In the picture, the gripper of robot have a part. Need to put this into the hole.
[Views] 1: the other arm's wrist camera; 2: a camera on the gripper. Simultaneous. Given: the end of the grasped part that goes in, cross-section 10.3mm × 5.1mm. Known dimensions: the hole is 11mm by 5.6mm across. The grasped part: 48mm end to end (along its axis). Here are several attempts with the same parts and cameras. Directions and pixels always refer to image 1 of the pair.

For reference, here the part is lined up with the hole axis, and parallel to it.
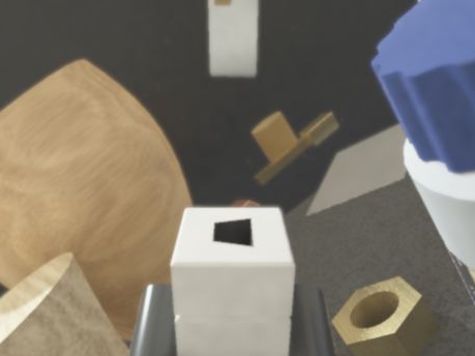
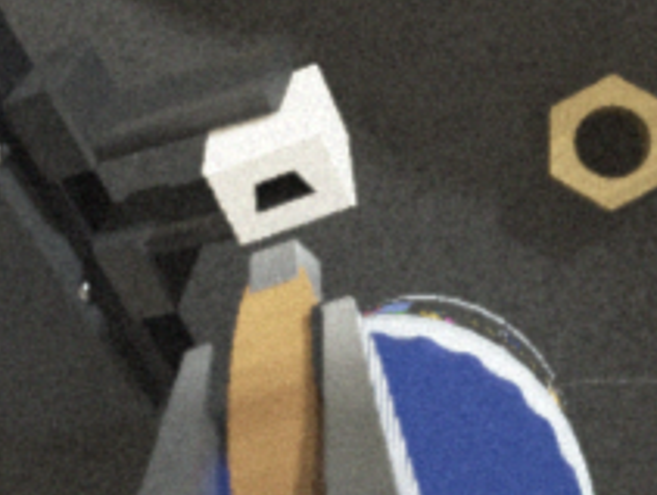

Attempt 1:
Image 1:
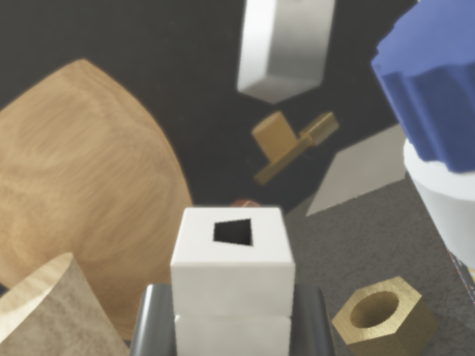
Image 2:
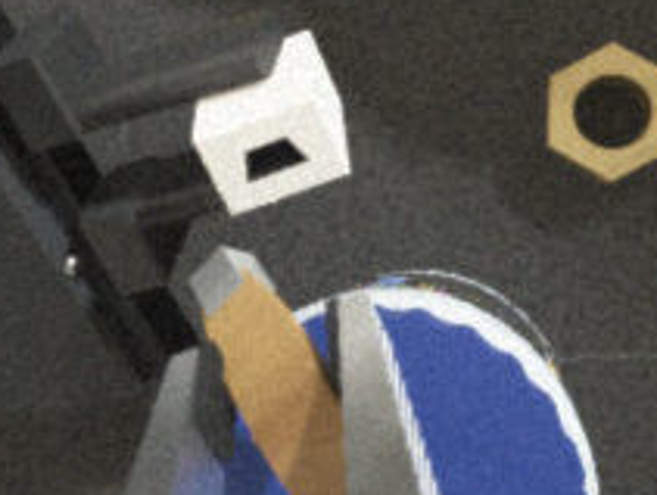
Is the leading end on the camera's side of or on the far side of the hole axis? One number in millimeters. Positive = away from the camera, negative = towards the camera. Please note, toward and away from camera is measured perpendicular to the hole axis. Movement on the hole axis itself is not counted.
-10.4
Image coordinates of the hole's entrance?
[232, 231]
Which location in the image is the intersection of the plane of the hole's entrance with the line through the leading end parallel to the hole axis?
[265, 263]
